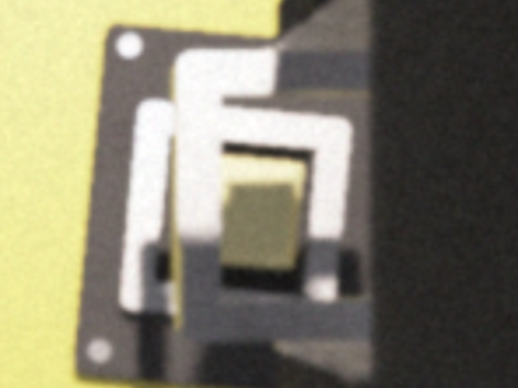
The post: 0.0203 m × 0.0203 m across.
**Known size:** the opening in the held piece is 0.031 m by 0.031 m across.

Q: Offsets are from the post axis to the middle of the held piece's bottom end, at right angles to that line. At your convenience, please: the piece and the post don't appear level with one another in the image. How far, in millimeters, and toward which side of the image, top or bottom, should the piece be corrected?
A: Toward the top, 1.0 mm

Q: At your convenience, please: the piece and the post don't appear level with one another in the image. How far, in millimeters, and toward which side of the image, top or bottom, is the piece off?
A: Toward the bottom, 1.0 mm

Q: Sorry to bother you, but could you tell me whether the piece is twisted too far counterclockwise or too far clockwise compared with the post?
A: Counterclockwise

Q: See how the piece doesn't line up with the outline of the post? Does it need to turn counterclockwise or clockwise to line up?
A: clockwise
